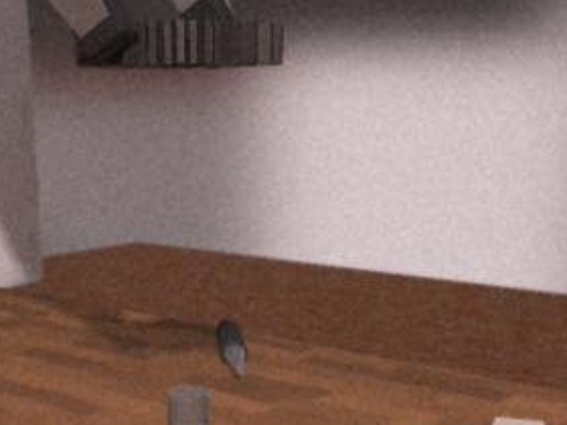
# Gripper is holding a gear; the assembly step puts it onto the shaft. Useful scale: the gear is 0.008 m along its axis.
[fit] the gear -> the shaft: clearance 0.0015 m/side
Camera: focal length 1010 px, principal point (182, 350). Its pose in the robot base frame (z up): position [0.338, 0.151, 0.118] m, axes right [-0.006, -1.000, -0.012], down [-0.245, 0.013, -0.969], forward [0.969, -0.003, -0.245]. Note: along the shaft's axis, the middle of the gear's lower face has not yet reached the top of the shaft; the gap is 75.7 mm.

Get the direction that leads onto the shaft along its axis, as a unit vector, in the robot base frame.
[0.00, 0.00, -1.00]
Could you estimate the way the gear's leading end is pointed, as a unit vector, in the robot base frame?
[0.00, 0.00, -1.00]
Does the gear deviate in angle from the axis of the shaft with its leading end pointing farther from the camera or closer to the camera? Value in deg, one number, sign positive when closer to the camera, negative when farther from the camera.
0
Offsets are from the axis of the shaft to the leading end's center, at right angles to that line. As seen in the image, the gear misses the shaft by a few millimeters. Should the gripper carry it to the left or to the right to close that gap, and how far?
To the right, 1.0 mm
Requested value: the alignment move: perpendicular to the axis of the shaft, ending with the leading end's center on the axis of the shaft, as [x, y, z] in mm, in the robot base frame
[0.7, -1.0, 0.0]
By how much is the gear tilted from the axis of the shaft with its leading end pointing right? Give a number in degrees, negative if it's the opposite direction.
0
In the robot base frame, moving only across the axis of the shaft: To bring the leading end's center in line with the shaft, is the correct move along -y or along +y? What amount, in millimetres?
1.0 mm -y
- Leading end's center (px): (179, 65)
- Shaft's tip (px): (187, 392)
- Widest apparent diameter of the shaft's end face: 41 px
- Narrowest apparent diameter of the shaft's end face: 12 px
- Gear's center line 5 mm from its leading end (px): (179, 42)
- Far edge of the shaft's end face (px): (187, 386)
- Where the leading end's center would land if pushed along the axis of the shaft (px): (183, 392)
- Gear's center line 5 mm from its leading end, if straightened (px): (179, 42)
